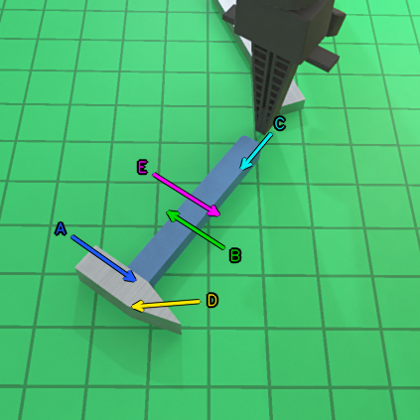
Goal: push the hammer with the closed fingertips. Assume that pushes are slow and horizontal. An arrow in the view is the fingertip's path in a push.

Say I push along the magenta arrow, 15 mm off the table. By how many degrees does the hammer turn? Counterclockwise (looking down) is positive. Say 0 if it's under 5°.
-21
